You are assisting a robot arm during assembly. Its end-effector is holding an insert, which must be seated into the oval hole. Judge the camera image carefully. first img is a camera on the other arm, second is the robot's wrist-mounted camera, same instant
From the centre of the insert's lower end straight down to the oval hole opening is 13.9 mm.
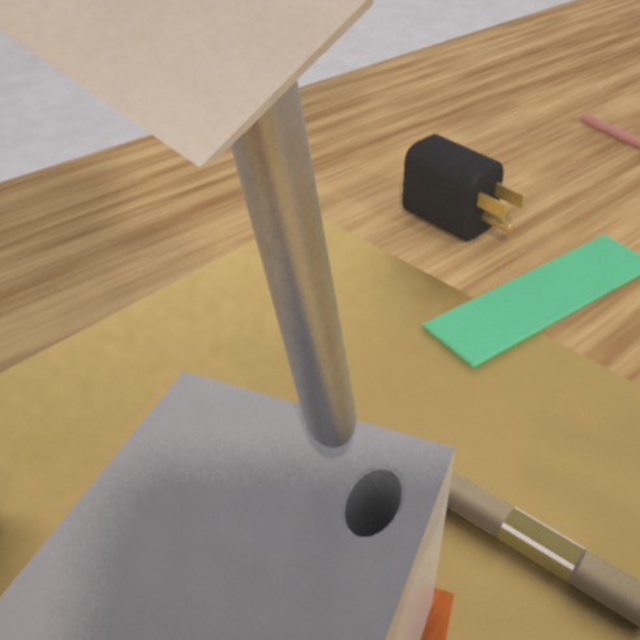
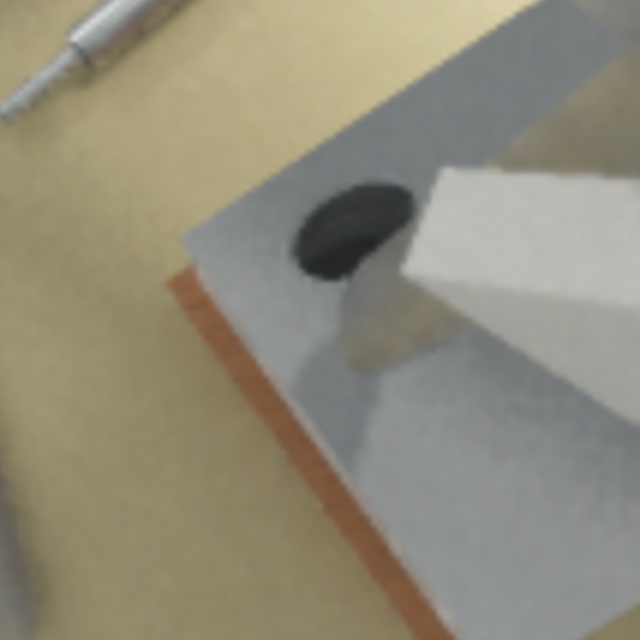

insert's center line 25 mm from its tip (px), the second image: (443, 273)
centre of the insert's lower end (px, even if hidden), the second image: (383, 310)
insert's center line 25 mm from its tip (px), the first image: (308, 318)
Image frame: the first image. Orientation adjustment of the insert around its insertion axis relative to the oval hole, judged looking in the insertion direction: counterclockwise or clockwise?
clockwise
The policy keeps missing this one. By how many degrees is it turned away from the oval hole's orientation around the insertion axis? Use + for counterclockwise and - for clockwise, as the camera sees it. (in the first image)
33.4°
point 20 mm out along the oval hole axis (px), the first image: (377, 423)
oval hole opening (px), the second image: (355, 230)
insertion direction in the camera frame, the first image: [-0.05, 0.75, 0.65]
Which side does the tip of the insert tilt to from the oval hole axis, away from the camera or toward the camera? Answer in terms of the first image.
away
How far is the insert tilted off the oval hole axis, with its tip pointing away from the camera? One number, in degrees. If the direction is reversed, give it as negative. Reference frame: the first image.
+8.1
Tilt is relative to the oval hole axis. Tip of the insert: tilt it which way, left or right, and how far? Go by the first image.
6.7° to the left
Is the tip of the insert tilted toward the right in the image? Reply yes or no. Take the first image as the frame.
yes
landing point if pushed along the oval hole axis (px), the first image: (330, 466)
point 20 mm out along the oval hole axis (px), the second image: (360, 202)
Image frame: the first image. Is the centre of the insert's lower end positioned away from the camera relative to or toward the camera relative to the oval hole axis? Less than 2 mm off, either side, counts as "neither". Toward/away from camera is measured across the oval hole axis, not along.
away
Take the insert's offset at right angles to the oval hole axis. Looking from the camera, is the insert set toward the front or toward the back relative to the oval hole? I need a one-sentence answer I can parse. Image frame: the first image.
It is set toward the back.
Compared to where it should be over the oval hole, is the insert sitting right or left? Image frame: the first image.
left
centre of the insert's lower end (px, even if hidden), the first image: (330, 414)
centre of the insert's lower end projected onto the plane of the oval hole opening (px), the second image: (378, 322)
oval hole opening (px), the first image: (373, 499)
